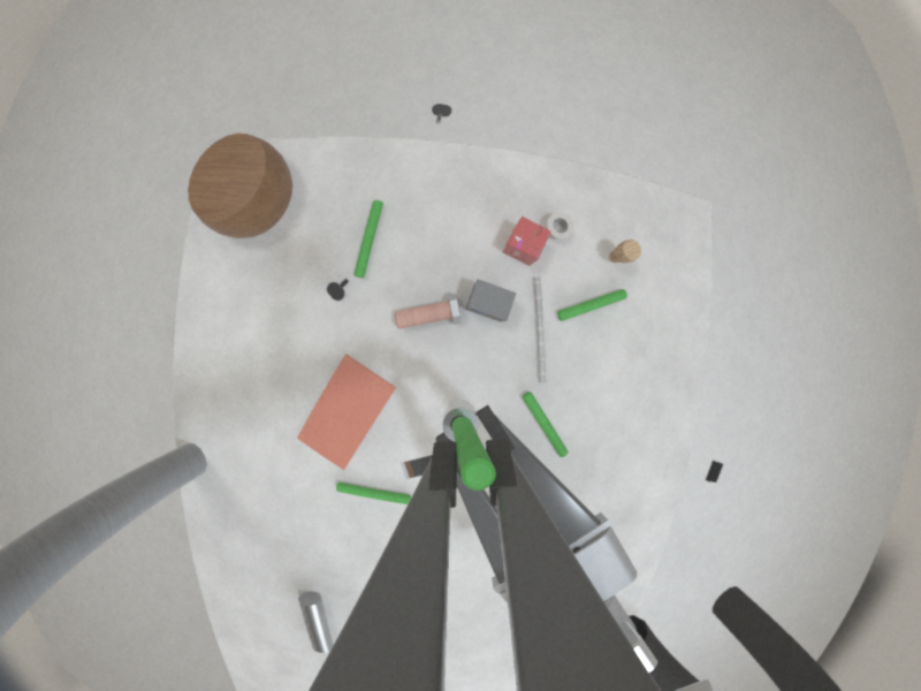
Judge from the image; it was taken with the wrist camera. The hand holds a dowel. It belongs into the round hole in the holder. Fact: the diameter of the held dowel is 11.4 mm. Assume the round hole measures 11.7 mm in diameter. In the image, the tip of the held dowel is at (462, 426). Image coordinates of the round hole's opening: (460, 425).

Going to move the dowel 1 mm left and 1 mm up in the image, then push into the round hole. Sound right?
Not yet. That move goes the wrong way. Tilt the dowel's back end 3° left, pivoting on its tip. Move the dowel 1 mm left and 1 mm down in the image. Then slide it straight in.
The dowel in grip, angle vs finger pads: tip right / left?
Left
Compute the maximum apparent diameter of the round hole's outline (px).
20 px
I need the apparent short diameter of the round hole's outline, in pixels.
20 px
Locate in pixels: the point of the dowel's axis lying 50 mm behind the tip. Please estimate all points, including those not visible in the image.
(470, 451)
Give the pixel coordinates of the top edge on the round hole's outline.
(460, 415)
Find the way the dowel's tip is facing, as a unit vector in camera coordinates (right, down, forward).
[-0.06, 0.01, 1.00]
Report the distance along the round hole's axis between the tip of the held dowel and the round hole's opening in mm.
Can't tell exactly from nearly end-on: about 3 to 25 mm. A side view would settle it.
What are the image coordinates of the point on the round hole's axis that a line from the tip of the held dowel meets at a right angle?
(460, 429)
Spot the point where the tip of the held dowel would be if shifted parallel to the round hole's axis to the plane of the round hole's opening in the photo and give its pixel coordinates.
(462, 422)
